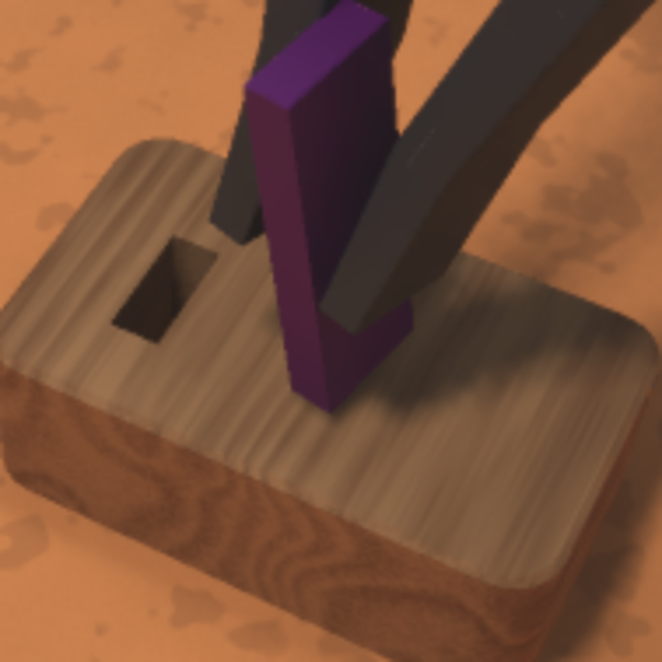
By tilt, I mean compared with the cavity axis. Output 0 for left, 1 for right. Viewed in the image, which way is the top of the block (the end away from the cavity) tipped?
0
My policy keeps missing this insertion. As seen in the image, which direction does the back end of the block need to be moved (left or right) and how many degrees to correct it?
Right, 9 degrees
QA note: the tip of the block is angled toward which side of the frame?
Right
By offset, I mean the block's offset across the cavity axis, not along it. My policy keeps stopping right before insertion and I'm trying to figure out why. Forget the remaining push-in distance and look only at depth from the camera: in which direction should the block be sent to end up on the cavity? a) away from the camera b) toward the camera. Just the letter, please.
a
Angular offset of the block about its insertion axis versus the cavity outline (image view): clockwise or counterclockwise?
clockwise
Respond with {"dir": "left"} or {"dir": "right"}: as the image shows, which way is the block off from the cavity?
{"dir": "right"}
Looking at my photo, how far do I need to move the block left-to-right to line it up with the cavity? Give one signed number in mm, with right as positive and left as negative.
-22.2 mm
